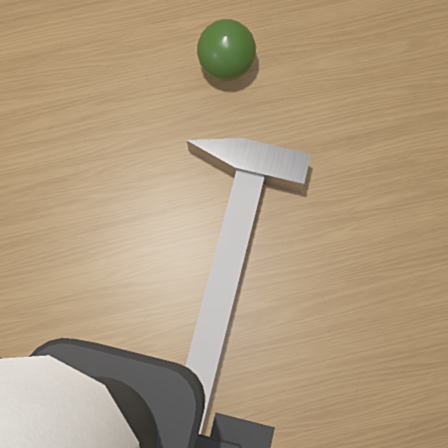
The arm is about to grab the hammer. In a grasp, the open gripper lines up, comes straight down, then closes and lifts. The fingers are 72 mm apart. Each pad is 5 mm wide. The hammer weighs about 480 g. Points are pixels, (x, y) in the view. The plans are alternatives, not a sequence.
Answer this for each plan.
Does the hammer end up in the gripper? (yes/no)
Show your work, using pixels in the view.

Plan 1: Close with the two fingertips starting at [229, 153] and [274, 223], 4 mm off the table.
Way in: a finger hits the hammer at [232, 142].
Answer: no

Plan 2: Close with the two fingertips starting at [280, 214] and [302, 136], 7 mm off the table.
Way in: clear.
The fingers overlap it by 19 mm from their tips.
Width at the pads: 26 mm
Once gripped, the pads press on it head-on.
Weight: about 480 g
Center of mass: [253, 179], 33 mm horizontally from the middle of where it's gripped
The pads can hold that.
Answer: yes
